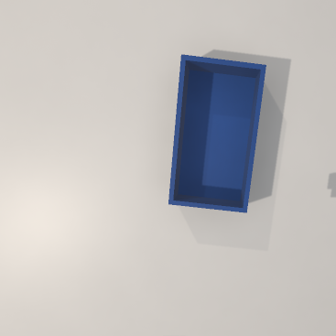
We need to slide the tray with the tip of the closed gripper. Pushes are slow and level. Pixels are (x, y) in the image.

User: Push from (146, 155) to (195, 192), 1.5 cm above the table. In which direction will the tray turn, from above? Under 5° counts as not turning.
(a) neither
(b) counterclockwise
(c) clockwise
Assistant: b
